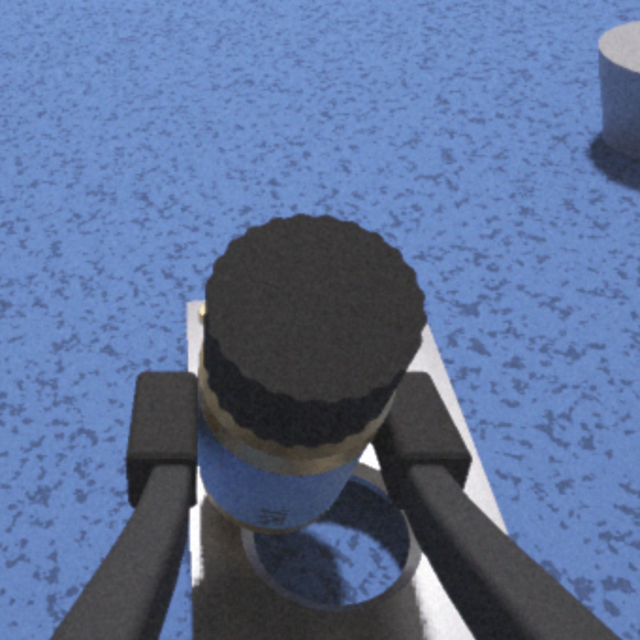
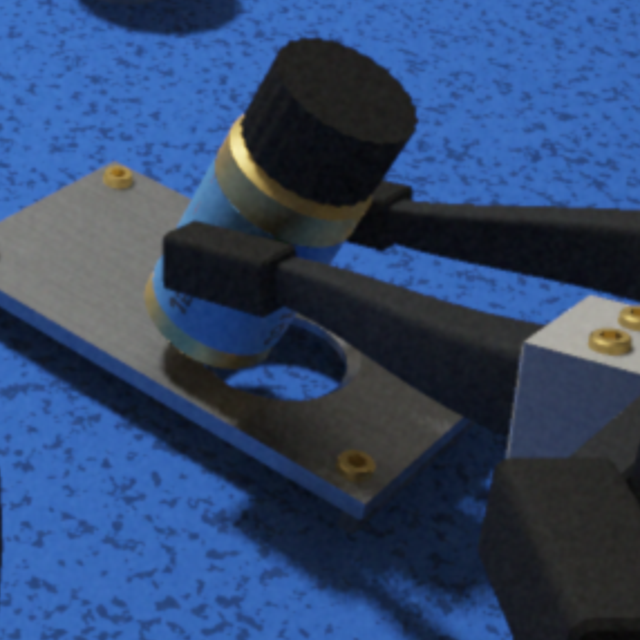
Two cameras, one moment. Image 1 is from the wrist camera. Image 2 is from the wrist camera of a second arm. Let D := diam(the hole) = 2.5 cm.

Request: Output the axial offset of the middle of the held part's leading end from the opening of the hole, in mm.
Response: 5 mm
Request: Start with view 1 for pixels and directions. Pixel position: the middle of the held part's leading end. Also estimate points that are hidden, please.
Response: [269, 466]
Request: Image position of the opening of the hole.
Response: [330, 526]
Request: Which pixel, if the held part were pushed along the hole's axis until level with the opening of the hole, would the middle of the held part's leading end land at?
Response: [269, 482]
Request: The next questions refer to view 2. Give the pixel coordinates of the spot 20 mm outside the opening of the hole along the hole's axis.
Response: [297, 247]
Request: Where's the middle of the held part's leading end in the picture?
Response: [205, 322]
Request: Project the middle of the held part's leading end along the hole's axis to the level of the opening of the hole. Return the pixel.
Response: [201, 344]
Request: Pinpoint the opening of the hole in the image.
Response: [276, 346]
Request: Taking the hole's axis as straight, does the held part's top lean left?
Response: no
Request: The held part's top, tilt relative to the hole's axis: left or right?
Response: right
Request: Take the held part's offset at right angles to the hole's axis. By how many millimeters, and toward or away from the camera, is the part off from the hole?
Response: 3 mm toward the camera.
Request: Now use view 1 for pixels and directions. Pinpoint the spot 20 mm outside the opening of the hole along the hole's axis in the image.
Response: [338, 448]
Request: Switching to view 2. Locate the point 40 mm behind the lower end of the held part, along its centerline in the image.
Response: [316, 139]
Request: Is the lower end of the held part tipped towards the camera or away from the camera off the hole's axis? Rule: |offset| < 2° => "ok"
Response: away
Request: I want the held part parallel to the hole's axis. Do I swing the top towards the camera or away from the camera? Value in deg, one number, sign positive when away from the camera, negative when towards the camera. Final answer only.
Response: 5
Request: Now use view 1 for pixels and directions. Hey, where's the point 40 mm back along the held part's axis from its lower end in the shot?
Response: [302, 347]
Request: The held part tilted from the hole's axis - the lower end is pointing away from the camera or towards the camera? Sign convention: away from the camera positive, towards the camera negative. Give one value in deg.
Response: 17
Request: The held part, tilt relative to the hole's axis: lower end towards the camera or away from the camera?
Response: away
